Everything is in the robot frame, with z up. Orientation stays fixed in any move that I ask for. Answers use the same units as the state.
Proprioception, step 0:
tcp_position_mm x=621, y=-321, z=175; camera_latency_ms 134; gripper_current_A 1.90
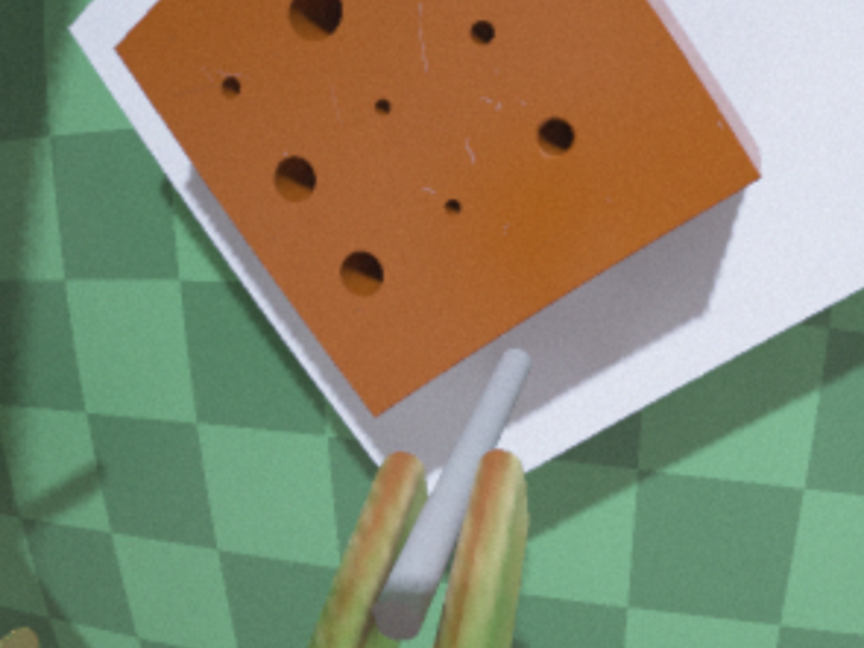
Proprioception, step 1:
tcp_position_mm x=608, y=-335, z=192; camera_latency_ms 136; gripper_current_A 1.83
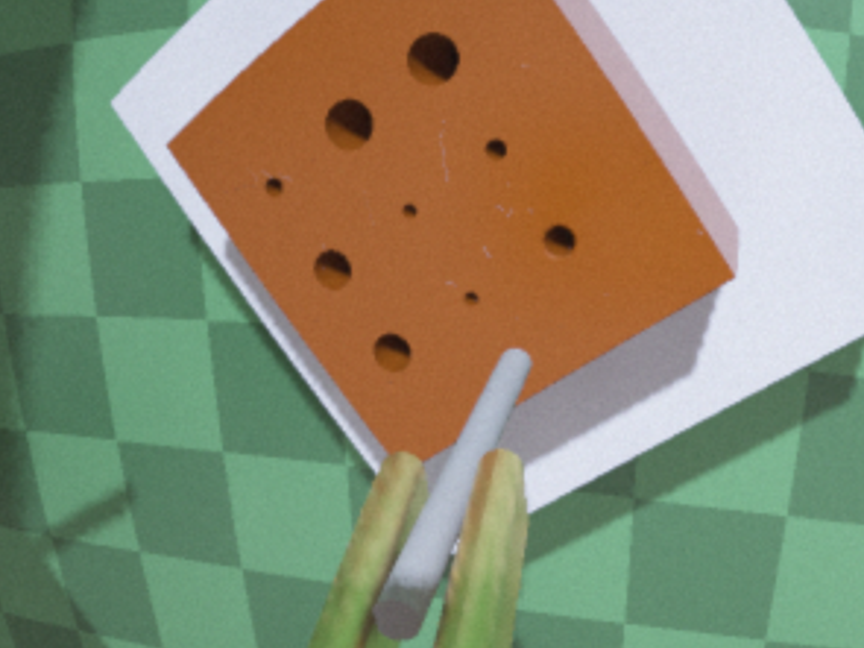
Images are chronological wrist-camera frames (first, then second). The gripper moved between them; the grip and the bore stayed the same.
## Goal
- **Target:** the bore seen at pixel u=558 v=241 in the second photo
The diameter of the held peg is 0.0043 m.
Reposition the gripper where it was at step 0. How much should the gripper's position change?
x=13, y=14, z=-17
